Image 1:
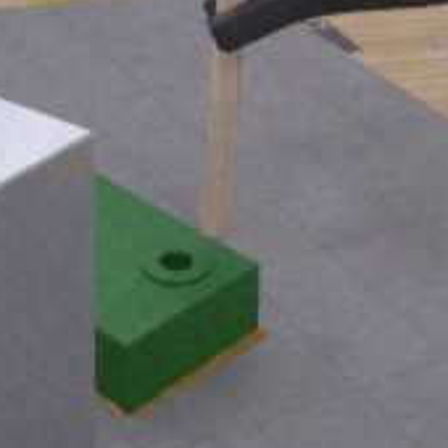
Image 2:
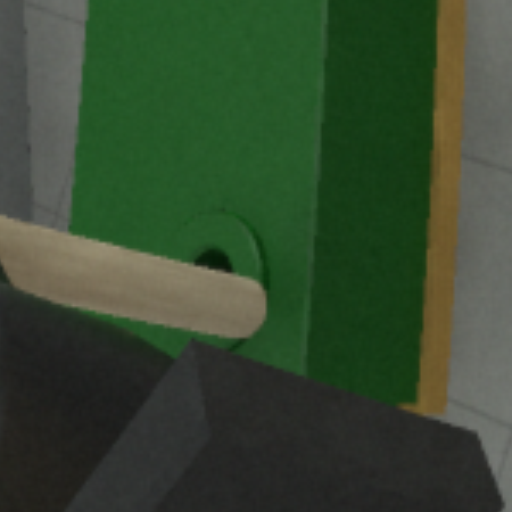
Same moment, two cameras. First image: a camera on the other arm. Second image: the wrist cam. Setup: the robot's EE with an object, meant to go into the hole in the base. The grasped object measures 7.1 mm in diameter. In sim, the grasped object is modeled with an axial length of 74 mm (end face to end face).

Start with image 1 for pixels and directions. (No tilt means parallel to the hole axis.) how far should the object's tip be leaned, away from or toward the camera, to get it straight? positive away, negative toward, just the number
+12.2°
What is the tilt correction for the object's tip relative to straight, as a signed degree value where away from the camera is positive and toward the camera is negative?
+12.2°
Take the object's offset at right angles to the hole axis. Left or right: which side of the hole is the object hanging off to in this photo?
right
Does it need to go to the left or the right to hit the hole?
left
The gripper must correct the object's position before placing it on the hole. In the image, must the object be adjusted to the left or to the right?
To the left
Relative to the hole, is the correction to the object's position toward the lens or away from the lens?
Toward the lens
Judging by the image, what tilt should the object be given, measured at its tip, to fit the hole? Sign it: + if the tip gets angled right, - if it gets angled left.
3.9°
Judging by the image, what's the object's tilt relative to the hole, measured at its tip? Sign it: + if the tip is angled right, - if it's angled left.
-3.9°
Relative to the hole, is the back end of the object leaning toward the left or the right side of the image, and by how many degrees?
Toward the right side, 3.9 degrees
